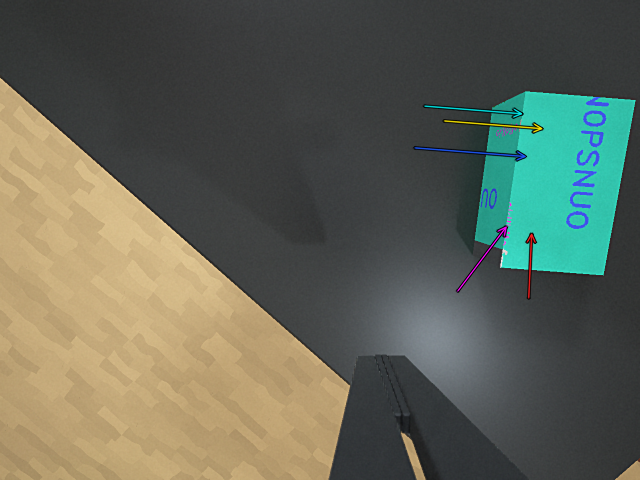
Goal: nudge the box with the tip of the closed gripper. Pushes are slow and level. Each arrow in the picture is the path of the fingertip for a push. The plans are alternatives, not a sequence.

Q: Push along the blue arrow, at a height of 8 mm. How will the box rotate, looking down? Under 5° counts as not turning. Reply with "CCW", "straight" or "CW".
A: CW

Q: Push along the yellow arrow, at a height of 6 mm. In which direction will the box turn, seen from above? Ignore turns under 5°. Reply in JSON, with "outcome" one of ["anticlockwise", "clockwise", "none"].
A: {"outcome": "clockwise"}

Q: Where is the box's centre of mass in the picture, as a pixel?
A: [544, 186]
